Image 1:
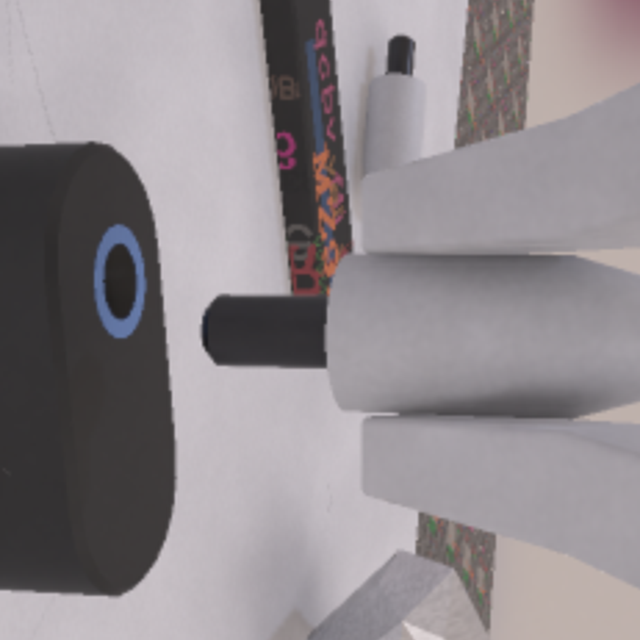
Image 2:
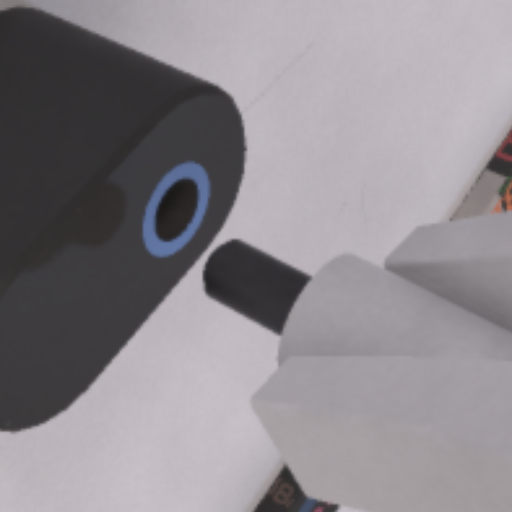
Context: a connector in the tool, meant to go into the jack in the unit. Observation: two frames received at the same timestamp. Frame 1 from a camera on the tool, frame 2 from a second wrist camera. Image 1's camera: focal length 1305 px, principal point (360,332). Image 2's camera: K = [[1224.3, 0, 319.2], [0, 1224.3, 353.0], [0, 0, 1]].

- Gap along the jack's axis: 0.8 cm
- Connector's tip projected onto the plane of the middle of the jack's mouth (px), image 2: (147,229)
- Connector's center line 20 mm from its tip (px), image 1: (468,335)
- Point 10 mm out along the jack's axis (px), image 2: (266,253)
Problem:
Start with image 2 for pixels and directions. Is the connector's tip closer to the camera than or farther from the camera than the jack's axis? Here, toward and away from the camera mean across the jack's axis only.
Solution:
Closer
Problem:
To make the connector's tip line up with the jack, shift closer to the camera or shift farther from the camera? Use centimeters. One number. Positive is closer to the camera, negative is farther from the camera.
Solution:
-0.3
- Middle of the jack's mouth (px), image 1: (120,281)
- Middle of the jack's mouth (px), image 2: (176,209)
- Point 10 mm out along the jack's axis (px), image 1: (239,280)
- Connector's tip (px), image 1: (210,330)
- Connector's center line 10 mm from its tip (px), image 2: (312,315)
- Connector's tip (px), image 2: (217,264)
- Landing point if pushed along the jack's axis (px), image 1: (117,330)
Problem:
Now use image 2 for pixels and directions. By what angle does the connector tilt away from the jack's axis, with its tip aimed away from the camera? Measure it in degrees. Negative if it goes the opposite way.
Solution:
1
